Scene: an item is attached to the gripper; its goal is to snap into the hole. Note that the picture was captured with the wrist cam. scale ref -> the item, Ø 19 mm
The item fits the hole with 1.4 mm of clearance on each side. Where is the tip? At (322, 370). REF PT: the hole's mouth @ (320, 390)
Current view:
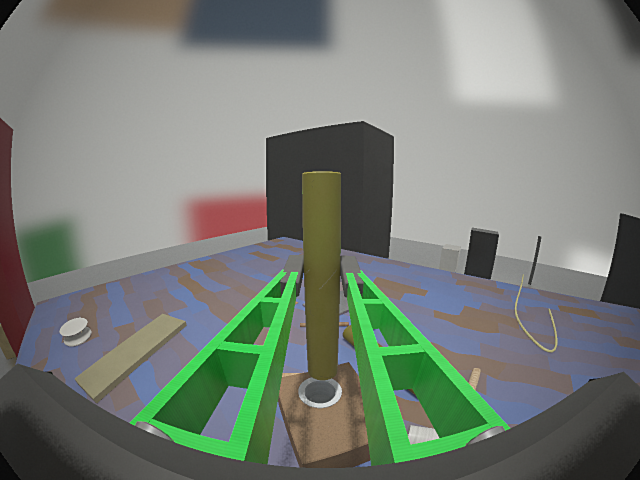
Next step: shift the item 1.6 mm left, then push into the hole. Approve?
Not yet. Tilt the item's tail end 2.2° closer to the camera, pivoting on its tip. Then make that move, and push it straight in.
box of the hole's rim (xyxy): [304, 380, 335, 402]
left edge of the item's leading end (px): (307, 370)
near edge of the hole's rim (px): (319, 402)
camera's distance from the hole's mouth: 17.7 cm
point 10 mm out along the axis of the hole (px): (320, 381)
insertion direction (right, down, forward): [-0.01, 0.97, 0.24]
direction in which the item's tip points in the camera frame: [0.00, 0.98, 0.21]
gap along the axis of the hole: 22.3 mm
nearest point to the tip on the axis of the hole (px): (320, 369)
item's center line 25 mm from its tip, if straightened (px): (323, 340)
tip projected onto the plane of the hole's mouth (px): (322, 391)
